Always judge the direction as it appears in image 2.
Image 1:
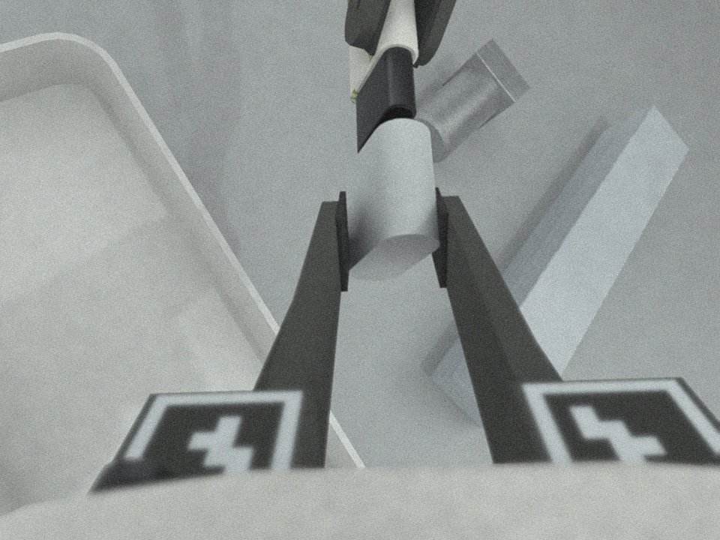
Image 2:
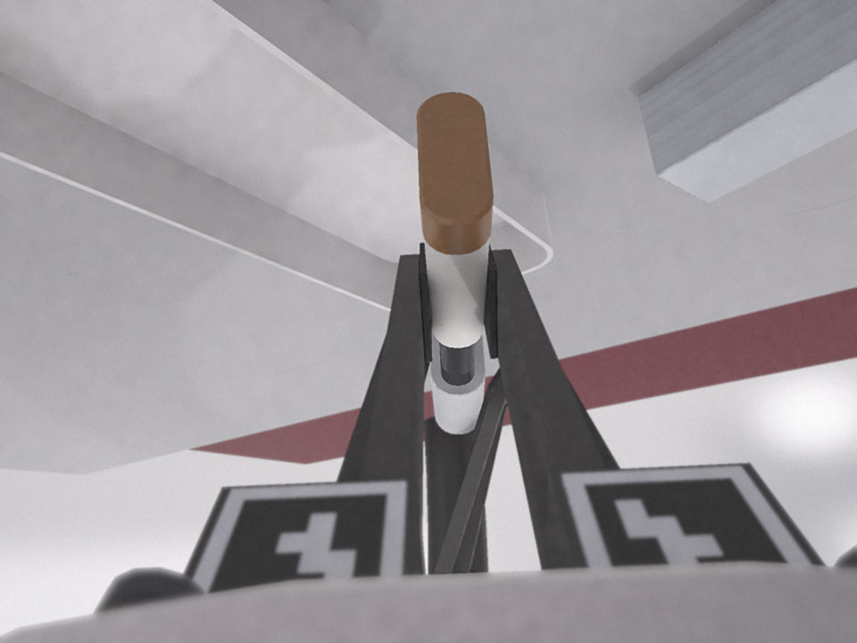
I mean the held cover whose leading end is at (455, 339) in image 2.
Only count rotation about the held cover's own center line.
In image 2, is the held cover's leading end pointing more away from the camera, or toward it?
toward
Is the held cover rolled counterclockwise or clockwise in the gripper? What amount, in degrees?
counterclockwise, 25 degrees
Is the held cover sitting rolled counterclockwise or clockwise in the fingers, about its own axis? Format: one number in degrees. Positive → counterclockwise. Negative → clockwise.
25
